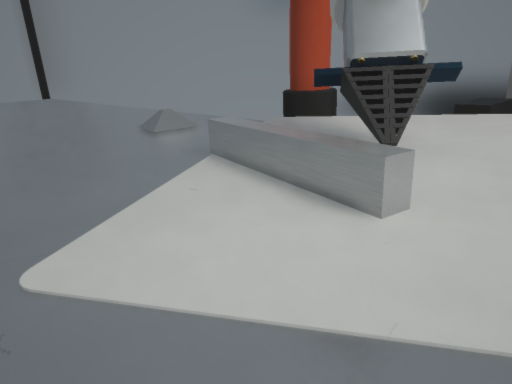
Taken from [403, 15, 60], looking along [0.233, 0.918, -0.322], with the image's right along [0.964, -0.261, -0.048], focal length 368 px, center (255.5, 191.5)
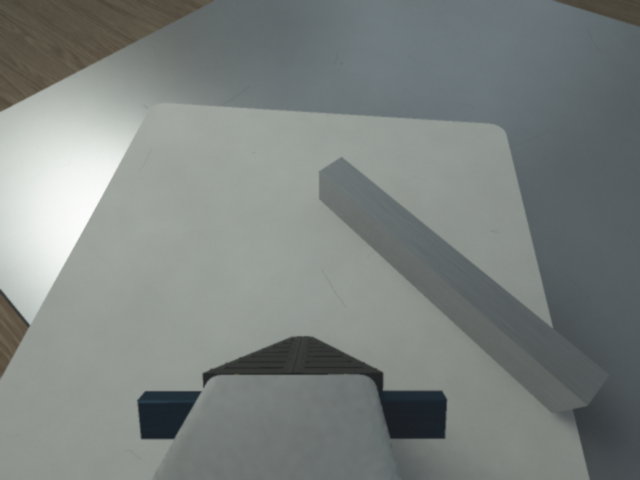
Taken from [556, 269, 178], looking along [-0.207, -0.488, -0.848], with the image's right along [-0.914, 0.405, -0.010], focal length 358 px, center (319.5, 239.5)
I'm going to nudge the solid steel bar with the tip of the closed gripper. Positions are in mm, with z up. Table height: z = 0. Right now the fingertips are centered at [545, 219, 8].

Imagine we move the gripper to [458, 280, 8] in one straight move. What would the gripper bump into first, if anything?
The solid steel bar

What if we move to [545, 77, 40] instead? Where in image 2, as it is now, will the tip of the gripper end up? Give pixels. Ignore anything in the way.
[208, 105]

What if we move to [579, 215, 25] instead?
[222, 351]
